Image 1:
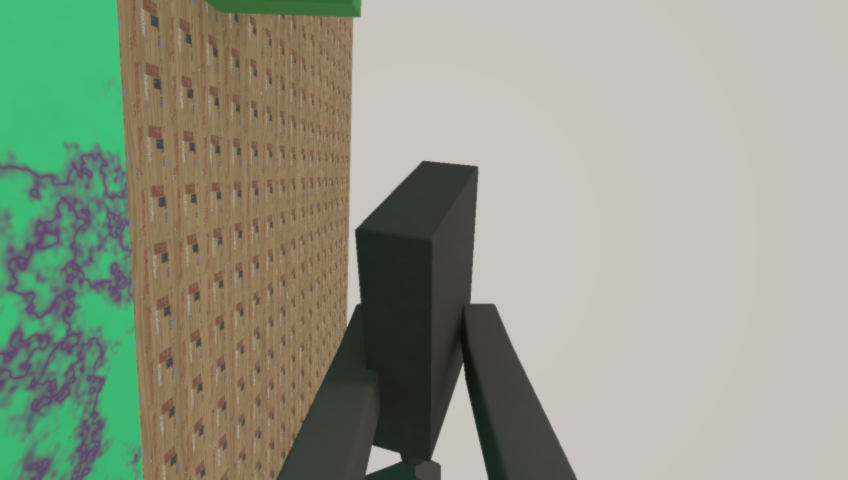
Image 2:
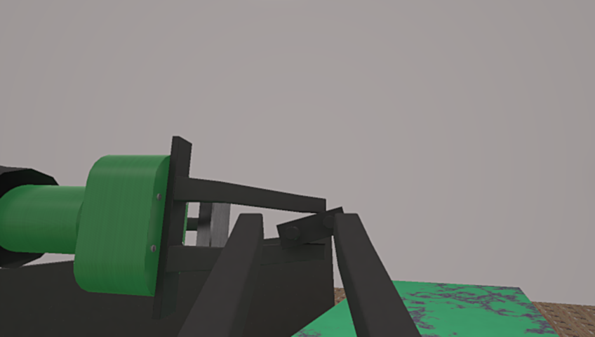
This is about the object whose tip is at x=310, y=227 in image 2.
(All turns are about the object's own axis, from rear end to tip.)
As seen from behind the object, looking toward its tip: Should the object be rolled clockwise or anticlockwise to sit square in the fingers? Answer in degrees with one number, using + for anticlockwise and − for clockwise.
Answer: 17.5
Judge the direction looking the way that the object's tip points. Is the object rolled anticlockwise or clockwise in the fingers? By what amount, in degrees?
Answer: Clockwise, 17.5 degrees
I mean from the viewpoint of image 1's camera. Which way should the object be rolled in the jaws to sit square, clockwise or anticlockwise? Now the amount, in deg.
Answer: Anticlockwise, 17.5 degrees
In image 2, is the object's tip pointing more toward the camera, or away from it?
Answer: Toward
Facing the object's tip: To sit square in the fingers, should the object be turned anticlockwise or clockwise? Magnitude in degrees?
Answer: Clockwise, 17.5 degrees
